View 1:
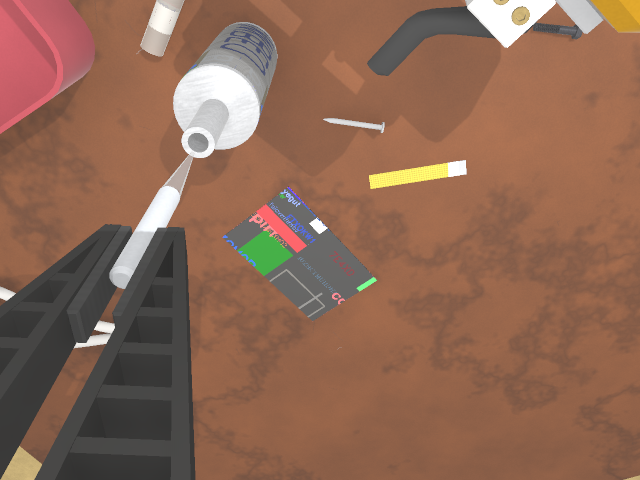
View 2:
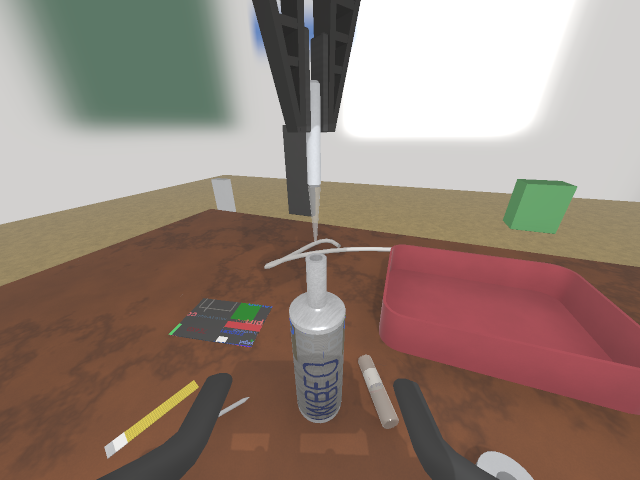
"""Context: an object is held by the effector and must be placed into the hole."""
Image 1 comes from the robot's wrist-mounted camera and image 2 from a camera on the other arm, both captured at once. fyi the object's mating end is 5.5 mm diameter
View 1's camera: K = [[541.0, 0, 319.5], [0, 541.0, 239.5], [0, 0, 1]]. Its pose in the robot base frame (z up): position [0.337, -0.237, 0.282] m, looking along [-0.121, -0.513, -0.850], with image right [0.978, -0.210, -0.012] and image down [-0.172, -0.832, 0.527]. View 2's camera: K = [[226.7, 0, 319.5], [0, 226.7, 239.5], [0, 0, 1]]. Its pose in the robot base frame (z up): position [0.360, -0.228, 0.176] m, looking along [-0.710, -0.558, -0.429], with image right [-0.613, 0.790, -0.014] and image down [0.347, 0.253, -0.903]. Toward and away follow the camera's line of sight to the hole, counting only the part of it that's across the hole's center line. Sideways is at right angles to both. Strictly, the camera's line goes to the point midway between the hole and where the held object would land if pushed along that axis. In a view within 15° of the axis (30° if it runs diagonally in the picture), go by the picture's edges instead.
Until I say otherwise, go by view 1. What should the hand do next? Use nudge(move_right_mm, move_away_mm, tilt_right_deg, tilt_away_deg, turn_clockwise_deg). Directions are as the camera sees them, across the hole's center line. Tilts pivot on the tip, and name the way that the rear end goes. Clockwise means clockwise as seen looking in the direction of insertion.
nudge(0.0, -0.1, 0, 0, 0)
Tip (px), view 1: (192, 153)
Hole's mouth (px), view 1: (198, 142)
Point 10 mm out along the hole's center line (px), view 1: (191, 155)
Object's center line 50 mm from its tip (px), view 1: (145, 237)
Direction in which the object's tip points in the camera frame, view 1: [0.02, -0.53, 0.85]
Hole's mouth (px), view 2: (316, 257)
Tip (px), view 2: (315, 243)
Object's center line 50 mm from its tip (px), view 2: (313, 131)
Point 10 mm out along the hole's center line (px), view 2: (315, 240)
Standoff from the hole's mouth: 8.3 mm
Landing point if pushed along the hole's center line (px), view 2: (315, 257)
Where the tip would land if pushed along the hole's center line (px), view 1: (198, 143)
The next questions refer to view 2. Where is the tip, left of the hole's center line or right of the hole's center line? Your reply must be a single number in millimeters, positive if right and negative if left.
-0.1
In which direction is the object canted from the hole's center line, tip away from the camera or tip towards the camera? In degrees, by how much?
Towards, 0.1°
